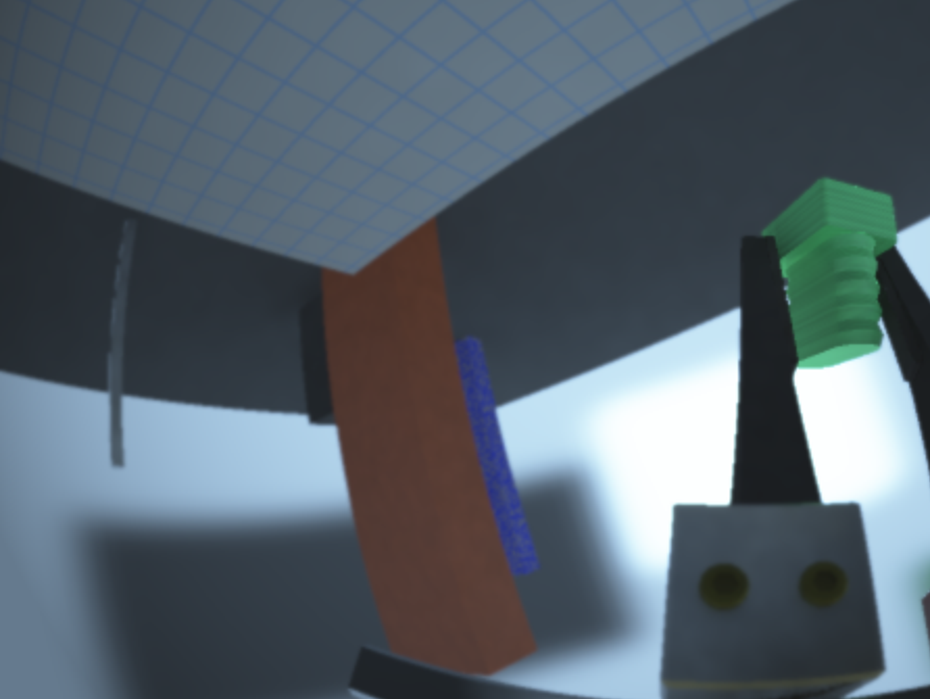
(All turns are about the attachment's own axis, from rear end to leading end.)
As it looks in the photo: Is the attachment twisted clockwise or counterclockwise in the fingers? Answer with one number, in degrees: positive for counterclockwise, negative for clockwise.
-19

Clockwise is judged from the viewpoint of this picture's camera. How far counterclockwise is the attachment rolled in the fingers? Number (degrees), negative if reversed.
-19
